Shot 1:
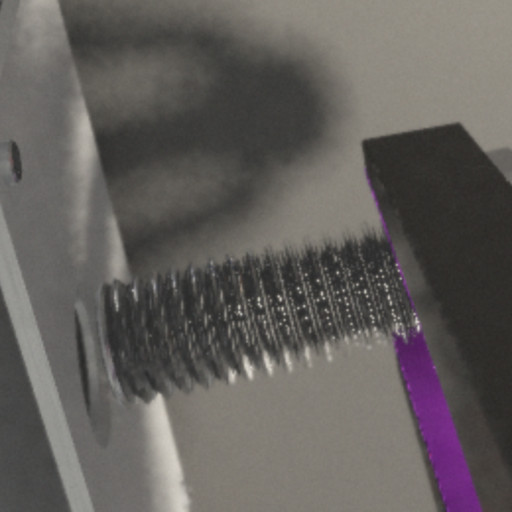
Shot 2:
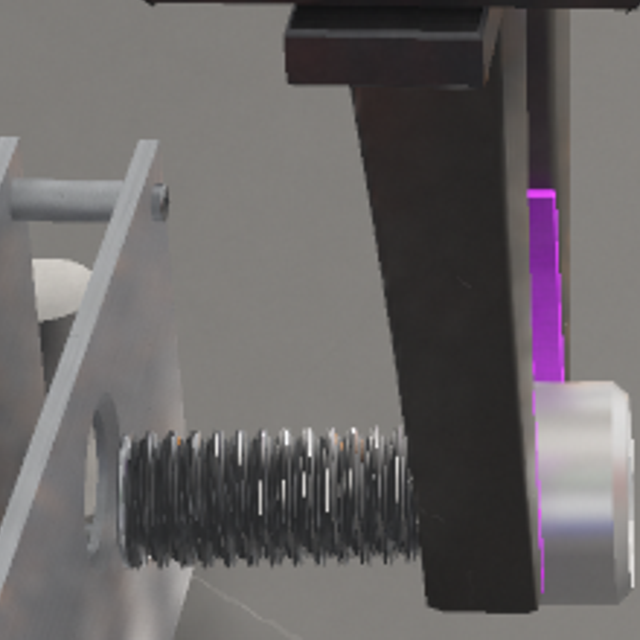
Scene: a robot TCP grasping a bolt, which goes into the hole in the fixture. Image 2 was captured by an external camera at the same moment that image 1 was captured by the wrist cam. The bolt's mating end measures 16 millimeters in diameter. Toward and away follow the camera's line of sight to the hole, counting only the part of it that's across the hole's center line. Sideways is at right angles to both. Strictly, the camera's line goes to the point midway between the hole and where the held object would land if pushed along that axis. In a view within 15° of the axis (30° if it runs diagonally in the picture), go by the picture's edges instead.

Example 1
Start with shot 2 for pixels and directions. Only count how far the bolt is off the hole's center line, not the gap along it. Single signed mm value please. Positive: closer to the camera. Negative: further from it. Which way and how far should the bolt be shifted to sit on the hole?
1.2

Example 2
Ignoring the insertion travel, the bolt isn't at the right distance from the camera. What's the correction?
Bring it closer to the camera.

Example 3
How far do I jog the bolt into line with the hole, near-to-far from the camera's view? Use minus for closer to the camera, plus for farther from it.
-1.2 mm

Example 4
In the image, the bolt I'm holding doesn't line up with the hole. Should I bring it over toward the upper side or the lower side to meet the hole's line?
upper

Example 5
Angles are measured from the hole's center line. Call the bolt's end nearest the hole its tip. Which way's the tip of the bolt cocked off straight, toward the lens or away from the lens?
Toward

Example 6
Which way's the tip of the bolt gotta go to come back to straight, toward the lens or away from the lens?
Away

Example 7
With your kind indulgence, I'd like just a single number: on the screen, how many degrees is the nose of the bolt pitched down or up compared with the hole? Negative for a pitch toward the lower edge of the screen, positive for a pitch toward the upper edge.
-3°

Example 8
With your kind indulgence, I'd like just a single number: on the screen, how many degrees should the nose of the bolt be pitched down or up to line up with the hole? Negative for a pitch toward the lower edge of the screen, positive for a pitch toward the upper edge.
+3°
